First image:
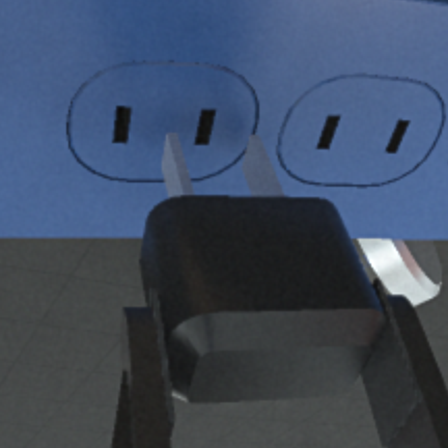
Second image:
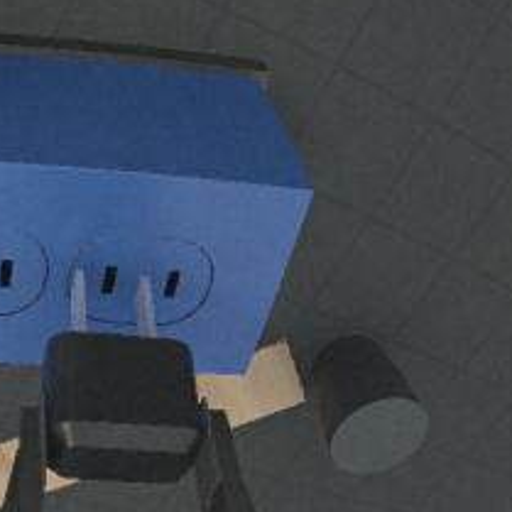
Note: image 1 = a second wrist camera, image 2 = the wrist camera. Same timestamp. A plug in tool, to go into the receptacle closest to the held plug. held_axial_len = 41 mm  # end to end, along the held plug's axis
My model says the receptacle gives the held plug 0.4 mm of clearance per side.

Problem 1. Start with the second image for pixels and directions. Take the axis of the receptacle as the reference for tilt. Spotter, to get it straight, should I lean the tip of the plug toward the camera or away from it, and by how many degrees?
Away from the camera, 4°
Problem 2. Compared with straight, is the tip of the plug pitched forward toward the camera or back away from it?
The tip is pitched forward toward the camera.
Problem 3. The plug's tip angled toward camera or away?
toward
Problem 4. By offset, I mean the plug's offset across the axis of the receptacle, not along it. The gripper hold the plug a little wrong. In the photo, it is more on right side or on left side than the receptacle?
Left side
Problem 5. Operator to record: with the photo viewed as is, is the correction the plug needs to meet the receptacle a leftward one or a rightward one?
Rightward
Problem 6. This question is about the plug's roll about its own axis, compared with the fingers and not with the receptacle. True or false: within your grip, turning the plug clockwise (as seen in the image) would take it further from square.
True
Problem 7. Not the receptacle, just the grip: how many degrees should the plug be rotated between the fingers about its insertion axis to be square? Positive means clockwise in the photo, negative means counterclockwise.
-4°
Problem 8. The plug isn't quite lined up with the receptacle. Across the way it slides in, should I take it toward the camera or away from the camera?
away
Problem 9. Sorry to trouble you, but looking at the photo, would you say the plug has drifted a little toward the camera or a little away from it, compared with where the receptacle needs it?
toward
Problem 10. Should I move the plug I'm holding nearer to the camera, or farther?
I should move it farther.
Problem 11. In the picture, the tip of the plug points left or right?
right
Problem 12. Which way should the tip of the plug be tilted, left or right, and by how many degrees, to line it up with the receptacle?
Left, 2 degrees
